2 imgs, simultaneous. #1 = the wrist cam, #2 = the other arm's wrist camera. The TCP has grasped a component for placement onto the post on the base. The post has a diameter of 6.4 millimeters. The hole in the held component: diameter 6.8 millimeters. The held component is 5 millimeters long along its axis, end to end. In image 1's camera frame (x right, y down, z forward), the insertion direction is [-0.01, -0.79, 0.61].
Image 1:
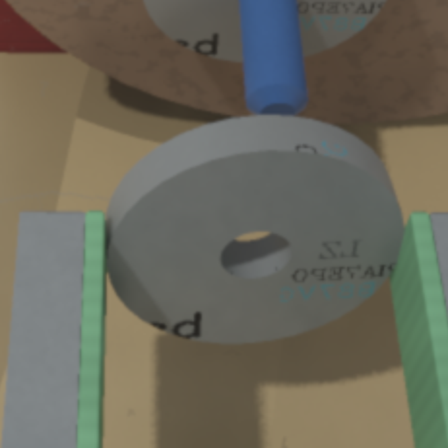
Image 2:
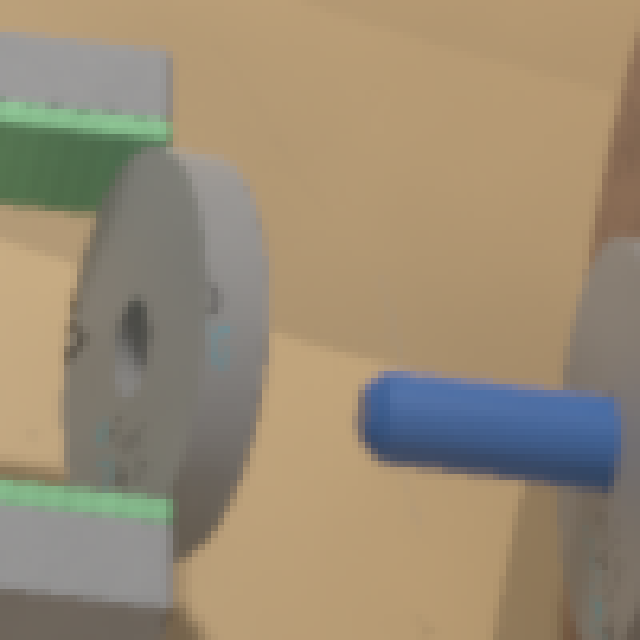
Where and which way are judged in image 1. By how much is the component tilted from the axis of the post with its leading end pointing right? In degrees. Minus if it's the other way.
-6
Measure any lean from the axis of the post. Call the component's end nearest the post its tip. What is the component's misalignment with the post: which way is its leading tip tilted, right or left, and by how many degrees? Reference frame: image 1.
Left, 6 degrees
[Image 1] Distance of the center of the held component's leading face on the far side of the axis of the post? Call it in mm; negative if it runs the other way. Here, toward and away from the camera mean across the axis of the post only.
1
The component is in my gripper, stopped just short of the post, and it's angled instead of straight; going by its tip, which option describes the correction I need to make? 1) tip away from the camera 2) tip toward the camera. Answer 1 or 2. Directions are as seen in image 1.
2
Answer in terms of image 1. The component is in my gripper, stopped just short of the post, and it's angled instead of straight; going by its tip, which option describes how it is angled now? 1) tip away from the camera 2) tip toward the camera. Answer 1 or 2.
1
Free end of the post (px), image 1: [277, 113]
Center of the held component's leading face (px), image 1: [249, 217]
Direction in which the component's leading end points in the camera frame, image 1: [-0.08, -0.65, 0.76]
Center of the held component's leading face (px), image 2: [193, 357]
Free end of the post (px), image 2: [361, 414]
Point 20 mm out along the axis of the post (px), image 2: [74, 380]
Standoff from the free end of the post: 12 mm
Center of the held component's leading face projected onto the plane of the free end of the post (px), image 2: [356, 376]
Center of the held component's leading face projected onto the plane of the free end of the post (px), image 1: [242, 119]
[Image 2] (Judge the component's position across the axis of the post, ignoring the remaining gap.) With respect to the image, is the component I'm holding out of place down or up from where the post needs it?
up
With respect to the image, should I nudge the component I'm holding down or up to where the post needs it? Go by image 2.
down
